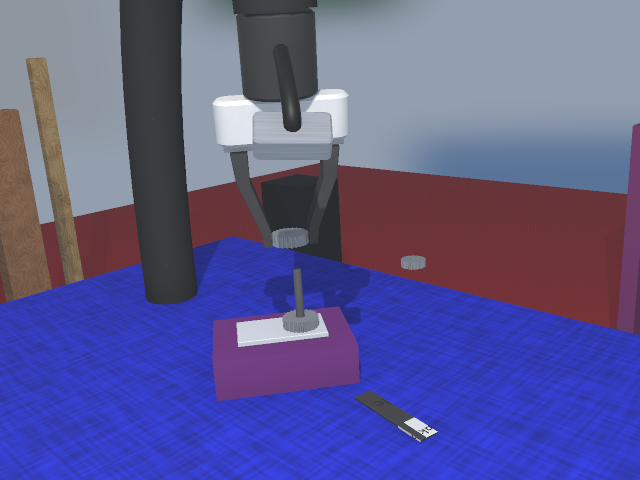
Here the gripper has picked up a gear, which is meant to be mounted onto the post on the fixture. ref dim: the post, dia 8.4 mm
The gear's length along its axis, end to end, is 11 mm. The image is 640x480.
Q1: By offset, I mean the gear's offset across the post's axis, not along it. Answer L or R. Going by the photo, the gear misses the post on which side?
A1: L
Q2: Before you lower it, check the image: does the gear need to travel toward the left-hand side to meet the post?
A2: No
